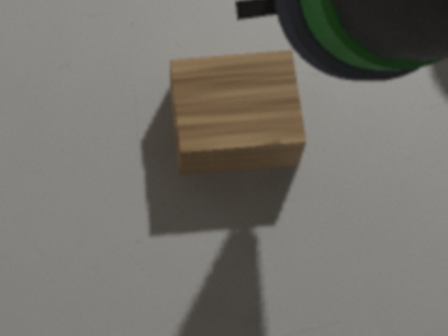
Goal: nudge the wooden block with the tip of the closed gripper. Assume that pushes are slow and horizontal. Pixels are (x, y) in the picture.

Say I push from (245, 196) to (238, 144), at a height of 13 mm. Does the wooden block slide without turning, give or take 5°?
Yes.

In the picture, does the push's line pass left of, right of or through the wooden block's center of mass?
Through it

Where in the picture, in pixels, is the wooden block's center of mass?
(235, 113)

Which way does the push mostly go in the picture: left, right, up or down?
up
